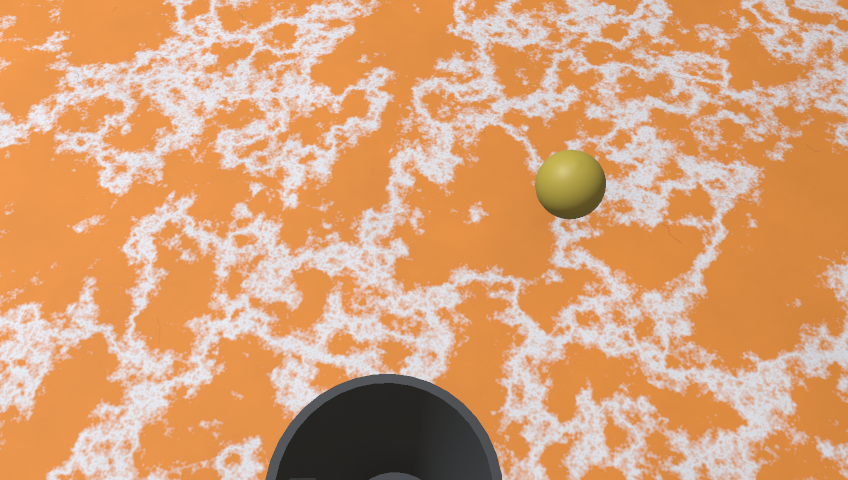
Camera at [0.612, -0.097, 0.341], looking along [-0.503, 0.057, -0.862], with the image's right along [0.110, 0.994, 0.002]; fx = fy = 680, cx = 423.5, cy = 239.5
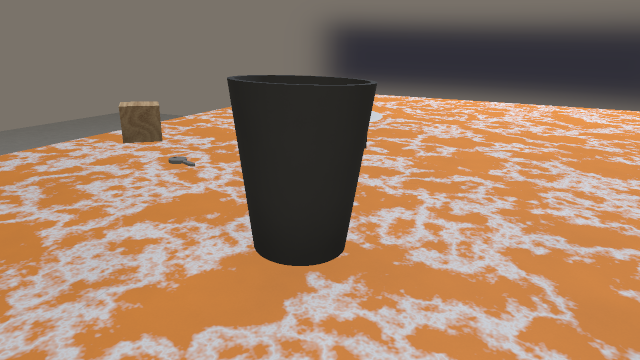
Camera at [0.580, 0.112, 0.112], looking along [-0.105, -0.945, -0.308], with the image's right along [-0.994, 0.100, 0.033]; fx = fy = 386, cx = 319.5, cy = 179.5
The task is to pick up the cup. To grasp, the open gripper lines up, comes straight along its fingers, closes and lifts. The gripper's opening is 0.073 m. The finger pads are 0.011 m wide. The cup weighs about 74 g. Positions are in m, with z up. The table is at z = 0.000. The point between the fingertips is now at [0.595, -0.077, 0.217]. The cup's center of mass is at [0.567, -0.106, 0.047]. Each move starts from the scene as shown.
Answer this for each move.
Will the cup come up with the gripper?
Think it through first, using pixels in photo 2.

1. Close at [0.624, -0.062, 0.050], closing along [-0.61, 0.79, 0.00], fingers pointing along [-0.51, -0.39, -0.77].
Open fingertips: [152, 173] and [223, 216]
Their height above the table: 0.050 m
Way in: clear.
Between the pads: nothing. They close 0.039 m to the side of it.
Answer: No.

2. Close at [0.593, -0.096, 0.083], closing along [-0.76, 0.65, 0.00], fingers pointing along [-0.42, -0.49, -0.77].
Open fingertips: [209, 105] and [310, 120]
Their height above the table: 0.083 m
Way in: a finger hits the cup at [300, 84].
Answer: No.
